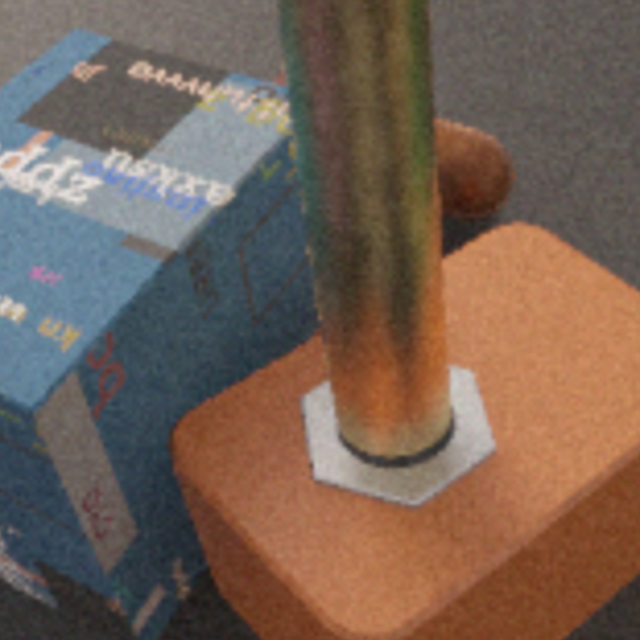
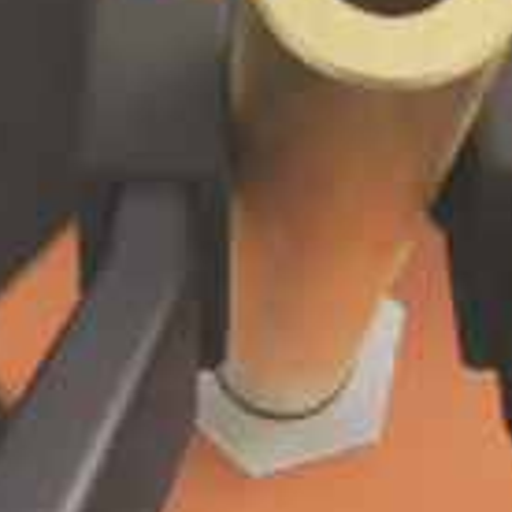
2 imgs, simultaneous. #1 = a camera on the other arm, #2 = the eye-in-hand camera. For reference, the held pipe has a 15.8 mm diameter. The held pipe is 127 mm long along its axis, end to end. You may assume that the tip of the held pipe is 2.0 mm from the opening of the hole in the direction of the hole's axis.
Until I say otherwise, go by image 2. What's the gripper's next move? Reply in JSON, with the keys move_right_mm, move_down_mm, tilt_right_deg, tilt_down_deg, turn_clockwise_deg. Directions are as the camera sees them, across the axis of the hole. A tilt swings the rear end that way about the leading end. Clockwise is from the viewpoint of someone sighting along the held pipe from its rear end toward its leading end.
{"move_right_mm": -0.2, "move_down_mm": 0.2, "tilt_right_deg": 0, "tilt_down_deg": 0, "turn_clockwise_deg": 0}
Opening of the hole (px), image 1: (395, 421)
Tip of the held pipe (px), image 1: (393, 411)
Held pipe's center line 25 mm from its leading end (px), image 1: (378, 280)
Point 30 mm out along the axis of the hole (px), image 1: (377, 263)
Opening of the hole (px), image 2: (282, 343)
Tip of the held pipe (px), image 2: (284, 339)
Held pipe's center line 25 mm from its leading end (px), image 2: (295, 297)
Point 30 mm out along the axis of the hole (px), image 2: (295, 293)
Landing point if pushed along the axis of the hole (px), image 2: (283, 342)
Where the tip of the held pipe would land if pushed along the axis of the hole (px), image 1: (394, 420)
